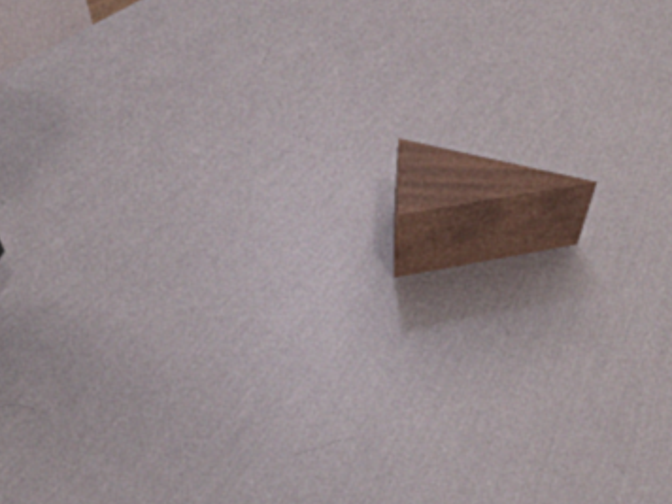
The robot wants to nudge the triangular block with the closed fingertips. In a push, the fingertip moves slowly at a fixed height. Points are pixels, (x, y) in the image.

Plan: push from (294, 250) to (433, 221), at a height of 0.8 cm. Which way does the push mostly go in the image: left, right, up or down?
right

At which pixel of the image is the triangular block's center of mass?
(459, 208)

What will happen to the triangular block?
It slides along with almost no turn.
